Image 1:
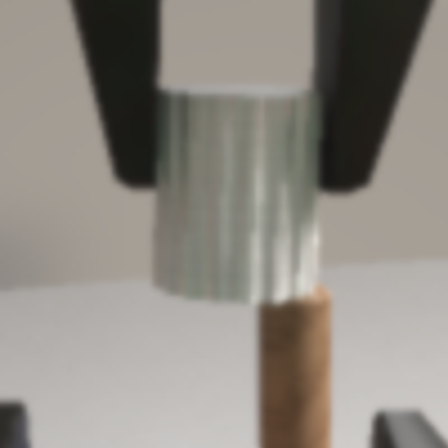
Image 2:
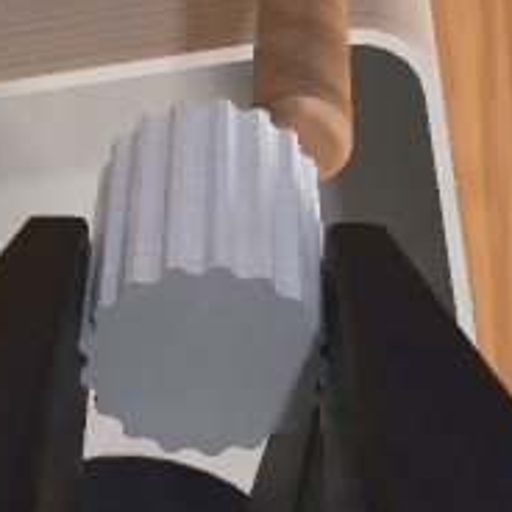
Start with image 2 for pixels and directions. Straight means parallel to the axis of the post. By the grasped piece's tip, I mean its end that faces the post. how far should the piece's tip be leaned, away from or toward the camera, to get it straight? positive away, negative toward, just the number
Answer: +2°

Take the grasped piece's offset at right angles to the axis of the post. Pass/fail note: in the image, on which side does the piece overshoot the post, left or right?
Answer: Left

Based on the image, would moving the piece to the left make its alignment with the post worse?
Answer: Yes

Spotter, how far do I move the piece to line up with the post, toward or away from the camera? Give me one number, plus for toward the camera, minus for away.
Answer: +4 mm

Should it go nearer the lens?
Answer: Yes

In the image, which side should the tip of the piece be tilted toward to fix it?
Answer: Right
